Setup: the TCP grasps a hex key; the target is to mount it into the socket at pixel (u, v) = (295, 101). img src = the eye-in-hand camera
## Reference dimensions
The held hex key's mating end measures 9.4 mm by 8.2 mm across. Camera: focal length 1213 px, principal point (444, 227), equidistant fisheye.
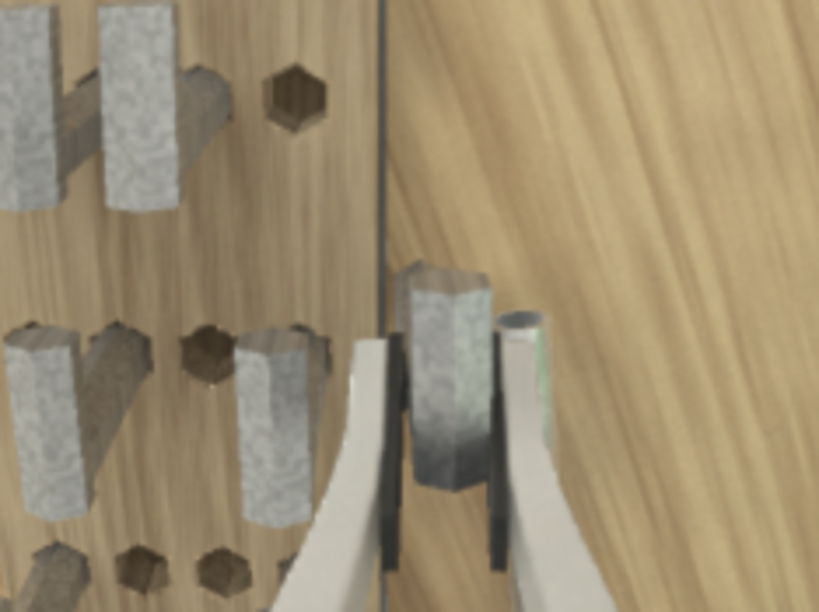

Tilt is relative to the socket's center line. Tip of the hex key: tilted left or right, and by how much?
Left by 2°
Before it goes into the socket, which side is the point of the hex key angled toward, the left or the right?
It's angled toward the left.
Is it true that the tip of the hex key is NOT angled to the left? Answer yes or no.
no
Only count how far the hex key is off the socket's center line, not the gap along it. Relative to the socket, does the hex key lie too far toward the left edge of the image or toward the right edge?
It lies too far toward the right edge.
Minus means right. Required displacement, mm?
17.7 mm
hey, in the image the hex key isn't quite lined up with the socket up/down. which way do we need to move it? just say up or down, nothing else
up
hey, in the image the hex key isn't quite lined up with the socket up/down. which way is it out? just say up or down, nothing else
down
